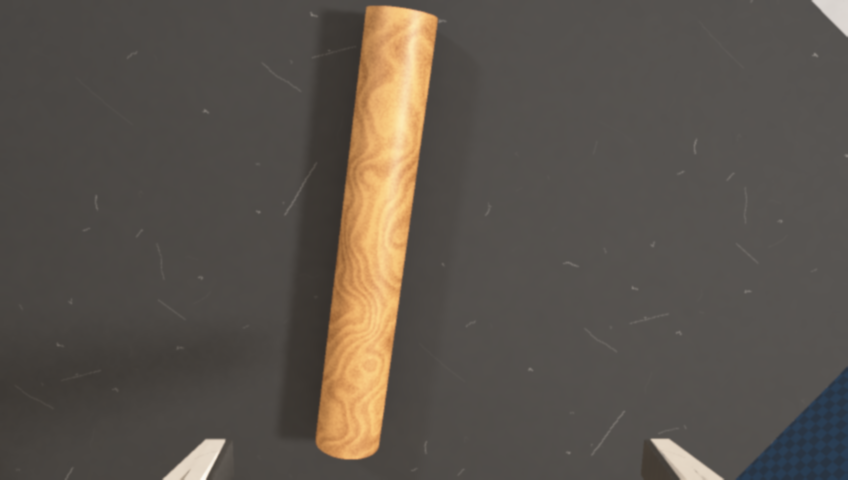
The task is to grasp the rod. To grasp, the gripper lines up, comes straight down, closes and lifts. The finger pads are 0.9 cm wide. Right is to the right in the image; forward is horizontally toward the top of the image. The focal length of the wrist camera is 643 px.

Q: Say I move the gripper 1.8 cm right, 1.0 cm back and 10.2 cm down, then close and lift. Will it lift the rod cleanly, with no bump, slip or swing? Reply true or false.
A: false

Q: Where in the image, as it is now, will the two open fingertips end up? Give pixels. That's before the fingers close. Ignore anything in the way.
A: (352, 334) and (586, 336)

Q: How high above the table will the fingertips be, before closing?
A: 0.8 cm

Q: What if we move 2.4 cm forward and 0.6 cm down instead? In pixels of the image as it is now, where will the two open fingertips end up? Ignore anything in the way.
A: (233, 338) and (639, 341)

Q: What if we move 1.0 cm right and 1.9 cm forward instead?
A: (276, 373) and (693, 374)

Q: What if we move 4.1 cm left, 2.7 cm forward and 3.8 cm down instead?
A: (104, 286) and (443, 289)

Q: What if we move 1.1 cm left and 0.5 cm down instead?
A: (187, 444) and (583, 443)

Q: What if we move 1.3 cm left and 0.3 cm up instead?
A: (167, 466) and (588, 465)

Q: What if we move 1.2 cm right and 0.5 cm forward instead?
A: (290, 436) and (698, 435)
